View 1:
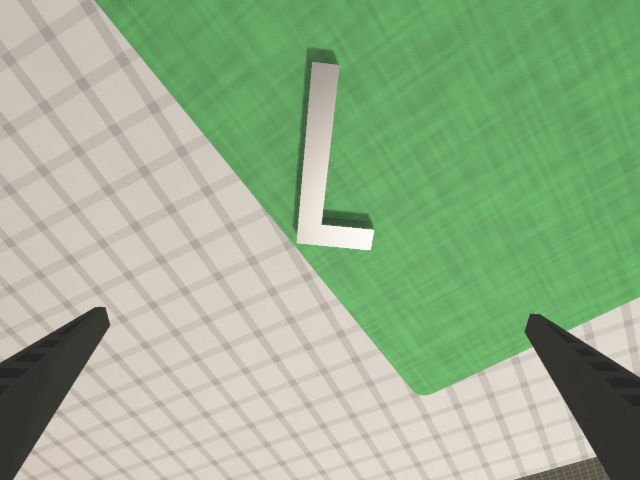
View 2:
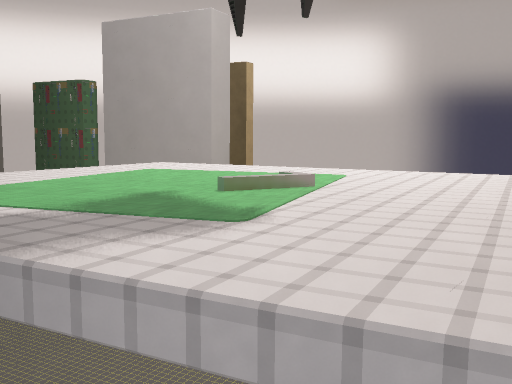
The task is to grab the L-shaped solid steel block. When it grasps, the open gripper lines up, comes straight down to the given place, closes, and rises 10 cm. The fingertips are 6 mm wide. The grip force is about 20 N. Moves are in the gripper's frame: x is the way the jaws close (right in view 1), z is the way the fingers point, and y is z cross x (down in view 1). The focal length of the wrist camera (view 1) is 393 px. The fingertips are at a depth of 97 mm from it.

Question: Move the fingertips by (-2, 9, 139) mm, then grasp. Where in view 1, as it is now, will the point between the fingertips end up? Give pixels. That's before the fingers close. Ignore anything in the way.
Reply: (316, 183)

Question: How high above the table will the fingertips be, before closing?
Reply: 17 mm

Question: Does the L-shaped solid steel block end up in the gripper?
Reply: No
